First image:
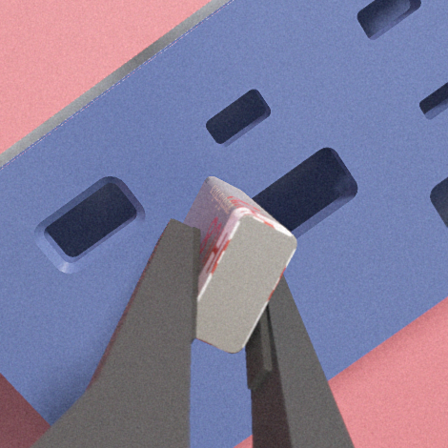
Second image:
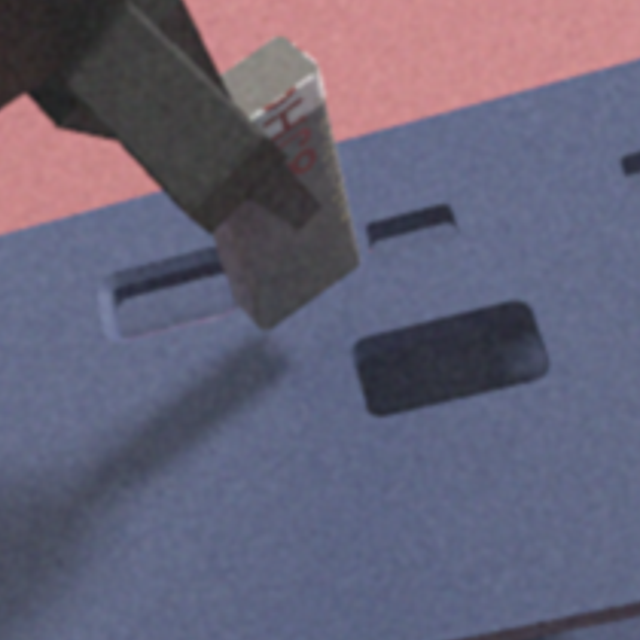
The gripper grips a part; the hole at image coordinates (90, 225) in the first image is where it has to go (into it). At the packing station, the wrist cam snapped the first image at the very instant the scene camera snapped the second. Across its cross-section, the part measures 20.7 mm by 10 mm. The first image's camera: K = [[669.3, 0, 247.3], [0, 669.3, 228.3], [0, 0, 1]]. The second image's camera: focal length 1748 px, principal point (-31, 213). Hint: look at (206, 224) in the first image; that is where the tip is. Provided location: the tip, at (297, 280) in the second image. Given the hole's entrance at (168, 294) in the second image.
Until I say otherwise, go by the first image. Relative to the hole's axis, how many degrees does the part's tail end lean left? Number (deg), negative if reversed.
-1
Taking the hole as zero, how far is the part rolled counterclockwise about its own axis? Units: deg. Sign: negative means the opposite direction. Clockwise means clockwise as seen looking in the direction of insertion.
27
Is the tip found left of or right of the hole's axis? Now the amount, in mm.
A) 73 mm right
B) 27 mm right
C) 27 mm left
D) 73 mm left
B
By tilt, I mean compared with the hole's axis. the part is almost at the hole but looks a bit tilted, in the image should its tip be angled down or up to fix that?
its tip should be angled up.
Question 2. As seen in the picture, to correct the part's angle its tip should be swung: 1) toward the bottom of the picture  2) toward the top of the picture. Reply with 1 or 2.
2
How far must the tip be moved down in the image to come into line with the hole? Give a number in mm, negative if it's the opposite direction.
3
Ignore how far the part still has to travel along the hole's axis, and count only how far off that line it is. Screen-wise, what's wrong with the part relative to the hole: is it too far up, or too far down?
It's too far up on the screen.
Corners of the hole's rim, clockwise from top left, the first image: (38, 234), (112, 180), (140, 217), (68, 269)
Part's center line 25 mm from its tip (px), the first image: (220, 248)
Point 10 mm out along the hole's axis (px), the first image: (86, 236)
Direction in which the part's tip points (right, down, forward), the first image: [-0.16, -0.19, 0.97]
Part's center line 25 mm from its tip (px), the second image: (273, 193)
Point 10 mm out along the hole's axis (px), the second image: (154, 267)
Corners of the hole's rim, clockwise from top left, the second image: (106, 284), (221, 253), (232, 305), (114, 335)
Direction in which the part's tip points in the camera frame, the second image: [0.29, 0.57, 0.77]
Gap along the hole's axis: 15 mm
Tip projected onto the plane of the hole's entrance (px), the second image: (312, 321)
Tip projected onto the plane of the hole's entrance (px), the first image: (201, 209)
